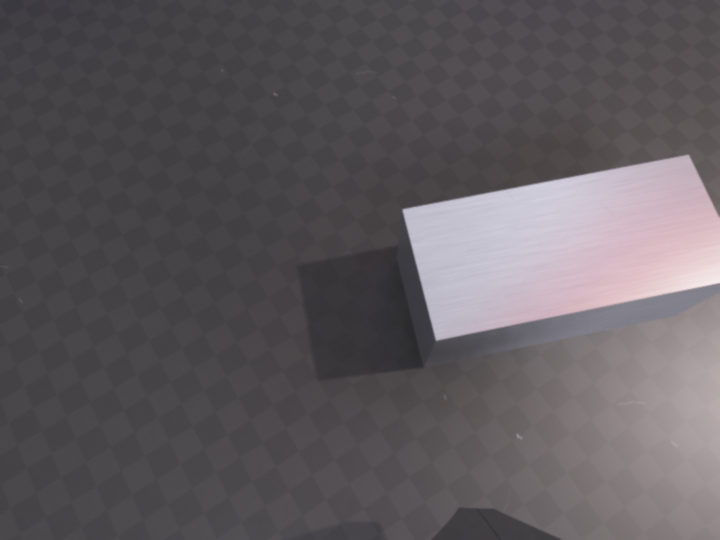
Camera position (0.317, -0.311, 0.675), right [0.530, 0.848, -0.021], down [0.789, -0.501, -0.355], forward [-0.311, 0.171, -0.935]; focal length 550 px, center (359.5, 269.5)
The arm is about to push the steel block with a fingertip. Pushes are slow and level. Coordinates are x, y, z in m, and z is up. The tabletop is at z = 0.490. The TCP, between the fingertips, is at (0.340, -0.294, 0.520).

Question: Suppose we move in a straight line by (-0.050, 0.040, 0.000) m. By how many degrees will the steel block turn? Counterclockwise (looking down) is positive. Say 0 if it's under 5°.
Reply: -17

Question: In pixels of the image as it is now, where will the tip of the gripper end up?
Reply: (486, 286)

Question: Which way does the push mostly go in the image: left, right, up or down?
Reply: up

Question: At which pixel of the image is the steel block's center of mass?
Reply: (549, 266)

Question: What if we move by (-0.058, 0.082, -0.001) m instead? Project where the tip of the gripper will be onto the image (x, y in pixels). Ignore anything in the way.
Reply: (575, 201)
